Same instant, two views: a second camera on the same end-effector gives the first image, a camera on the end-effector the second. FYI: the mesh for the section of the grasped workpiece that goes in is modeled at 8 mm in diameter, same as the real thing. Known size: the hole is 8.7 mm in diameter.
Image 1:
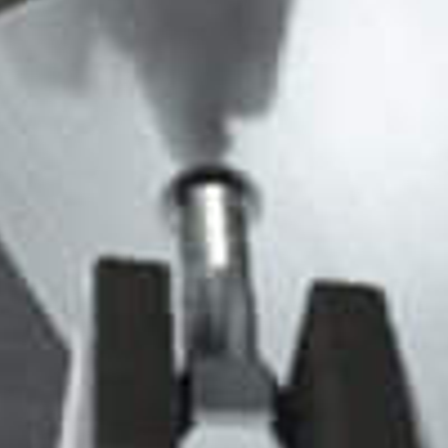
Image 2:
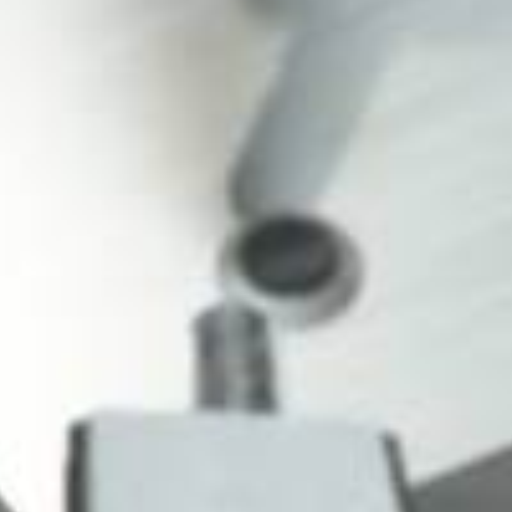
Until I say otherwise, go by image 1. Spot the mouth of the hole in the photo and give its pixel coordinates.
[211, 207]

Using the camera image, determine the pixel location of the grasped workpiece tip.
[212, 212]

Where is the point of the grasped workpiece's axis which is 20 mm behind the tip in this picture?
[219, 329]

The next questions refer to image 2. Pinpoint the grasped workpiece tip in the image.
[234, 334]

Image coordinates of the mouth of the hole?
[289, 272]

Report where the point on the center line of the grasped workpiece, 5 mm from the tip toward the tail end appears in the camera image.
[235, 376]

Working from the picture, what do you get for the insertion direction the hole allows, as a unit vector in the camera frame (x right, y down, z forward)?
[0.05, -0.43, 0.90]

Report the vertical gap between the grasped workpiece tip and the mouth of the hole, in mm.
7.5

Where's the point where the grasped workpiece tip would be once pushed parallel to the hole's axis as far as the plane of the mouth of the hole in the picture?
[232, 275]

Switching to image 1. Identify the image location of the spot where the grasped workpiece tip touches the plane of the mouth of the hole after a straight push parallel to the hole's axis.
[210, 174]

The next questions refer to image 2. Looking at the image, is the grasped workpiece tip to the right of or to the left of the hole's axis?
Left

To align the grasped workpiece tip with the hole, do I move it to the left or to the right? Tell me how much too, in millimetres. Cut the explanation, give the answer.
4.7 mm right
